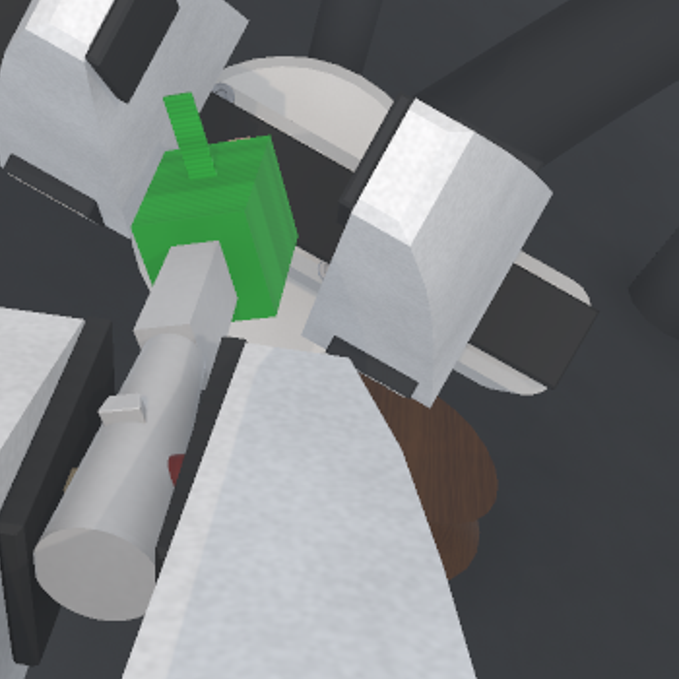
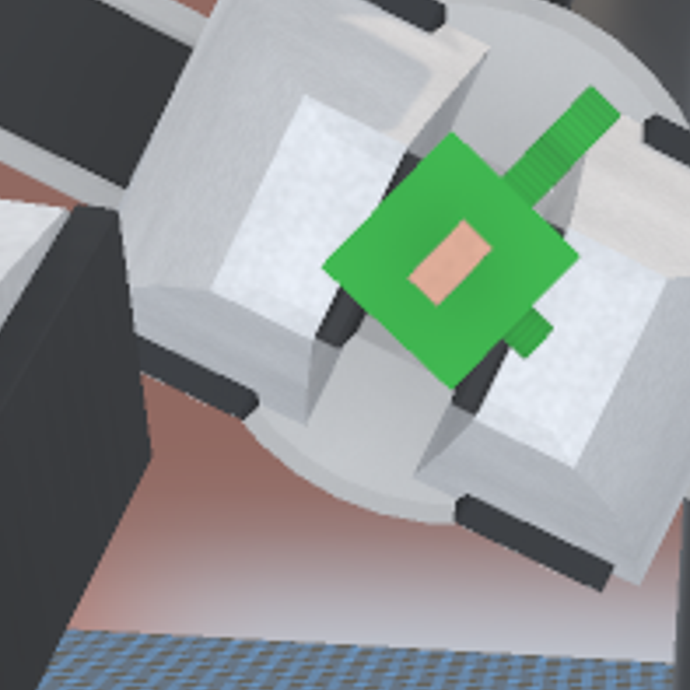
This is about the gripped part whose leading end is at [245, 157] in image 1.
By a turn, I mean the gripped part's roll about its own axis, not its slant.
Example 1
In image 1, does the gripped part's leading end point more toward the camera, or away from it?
away
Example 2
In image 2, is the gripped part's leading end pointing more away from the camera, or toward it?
toward
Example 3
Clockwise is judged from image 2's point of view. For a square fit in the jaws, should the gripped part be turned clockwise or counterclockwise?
counterclockwise
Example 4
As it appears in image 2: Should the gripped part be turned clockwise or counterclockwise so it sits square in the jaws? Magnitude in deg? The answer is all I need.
18° counterclockwise
